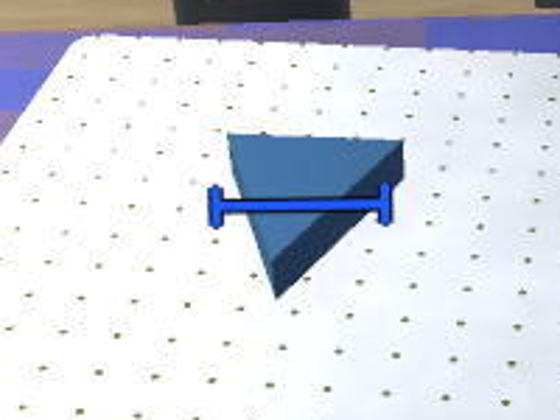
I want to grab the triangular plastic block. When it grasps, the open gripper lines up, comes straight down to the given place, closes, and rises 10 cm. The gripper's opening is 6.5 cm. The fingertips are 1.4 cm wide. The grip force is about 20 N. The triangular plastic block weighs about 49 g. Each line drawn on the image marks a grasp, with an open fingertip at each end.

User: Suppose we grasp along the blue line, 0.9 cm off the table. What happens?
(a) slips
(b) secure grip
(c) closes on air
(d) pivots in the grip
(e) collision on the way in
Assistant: b
